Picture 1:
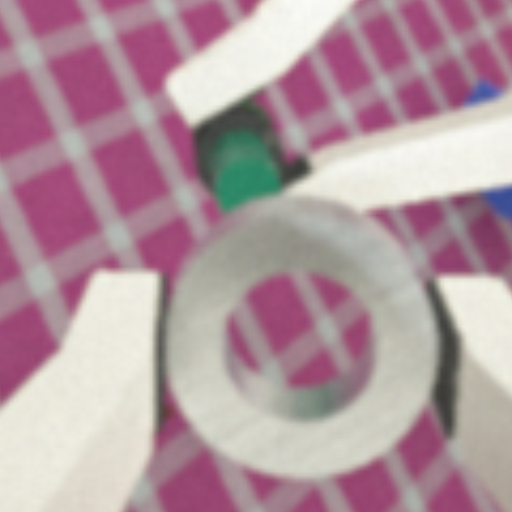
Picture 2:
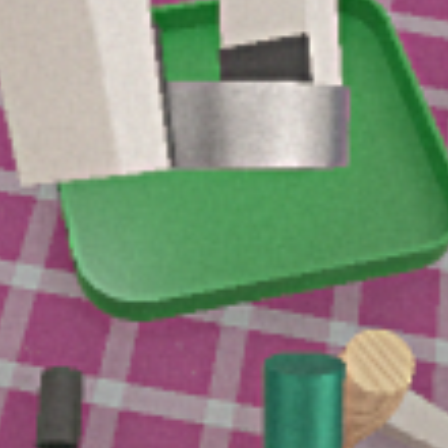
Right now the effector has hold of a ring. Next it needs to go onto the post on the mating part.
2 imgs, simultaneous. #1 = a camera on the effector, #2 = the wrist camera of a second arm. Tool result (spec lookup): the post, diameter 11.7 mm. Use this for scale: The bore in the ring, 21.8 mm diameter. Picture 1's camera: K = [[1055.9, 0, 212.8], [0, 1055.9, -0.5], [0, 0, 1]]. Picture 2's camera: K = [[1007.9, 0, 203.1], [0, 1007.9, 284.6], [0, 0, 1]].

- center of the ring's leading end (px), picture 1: (298, 317)
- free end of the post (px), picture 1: (247, 191)
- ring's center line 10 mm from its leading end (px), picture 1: (299, 346)
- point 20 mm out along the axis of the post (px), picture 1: (255, 221)
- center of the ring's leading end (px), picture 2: (208, 166)
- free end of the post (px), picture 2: (304, 363)
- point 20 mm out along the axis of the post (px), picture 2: (307, 225)
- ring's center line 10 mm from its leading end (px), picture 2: (209, 92)
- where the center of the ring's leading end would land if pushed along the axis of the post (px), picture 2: (209, 360)
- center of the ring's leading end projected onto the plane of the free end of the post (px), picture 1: (280, 261)

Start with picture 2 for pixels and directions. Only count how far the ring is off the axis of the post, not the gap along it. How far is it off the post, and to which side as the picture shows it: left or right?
13.7 mm to the left

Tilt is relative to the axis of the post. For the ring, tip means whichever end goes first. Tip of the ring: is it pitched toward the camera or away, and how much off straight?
Toward, 5.4°

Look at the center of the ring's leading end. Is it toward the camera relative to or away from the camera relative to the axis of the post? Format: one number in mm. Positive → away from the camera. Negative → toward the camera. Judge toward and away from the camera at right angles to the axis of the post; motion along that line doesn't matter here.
0.6

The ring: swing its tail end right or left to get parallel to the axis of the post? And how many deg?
0.0°
